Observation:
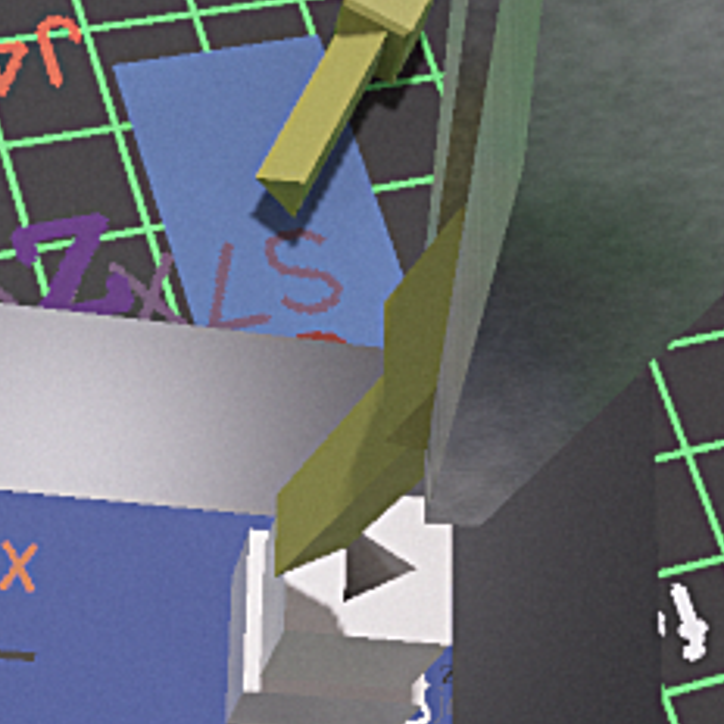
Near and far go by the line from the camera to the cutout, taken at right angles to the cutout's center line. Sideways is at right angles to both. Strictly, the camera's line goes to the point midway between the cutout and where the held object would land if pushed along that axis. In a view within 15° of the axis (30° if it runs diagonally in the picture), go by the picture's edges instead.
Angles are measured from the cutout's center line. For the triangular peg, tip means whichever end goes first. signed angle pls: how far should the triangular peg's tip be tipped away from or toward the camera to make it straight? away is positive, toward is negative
+5°
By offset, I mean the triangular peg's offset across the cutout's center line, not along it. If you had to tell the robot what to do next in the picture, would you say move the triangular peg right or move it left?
I'd say move it right.
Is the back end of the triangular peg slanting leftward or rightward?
It slants rightward.
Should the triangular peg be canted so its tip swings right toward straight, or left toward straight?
Right
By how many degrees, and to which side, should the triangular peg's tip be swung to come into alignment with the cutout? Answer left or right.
10 degrees, right
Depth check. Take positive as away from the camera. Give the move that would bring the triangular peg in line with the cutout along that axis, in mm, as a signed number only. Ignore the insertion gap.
+6.2
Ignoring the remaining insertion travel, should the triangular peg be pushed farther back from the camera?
Yes.
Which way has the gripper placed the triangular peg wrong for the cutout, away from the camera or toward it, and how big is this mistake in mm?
Toward the camera, 6.2 mm.
